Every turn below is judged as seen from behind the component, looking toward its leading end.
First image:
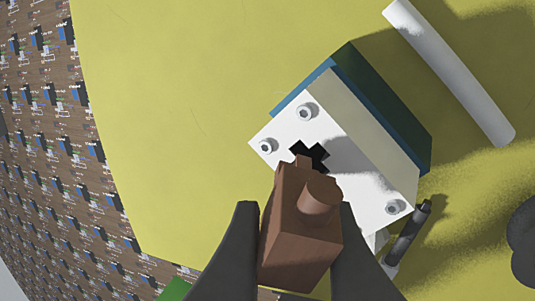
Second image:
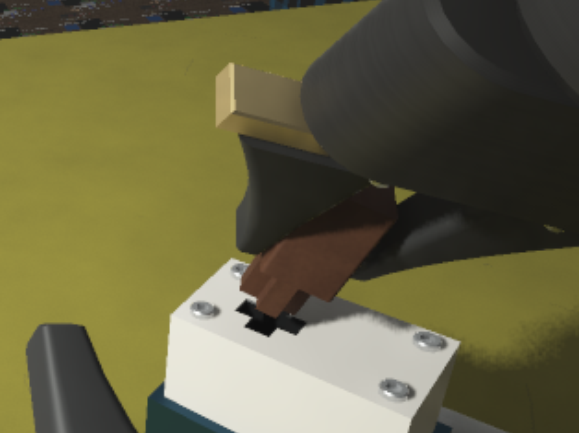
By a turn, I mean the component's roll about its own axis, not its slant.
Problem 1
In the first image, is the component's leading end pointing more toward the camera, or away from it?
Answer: Away

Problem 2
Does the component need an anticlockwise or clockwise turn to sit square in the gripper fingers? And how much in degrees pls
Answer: Anticlockwise, 20°
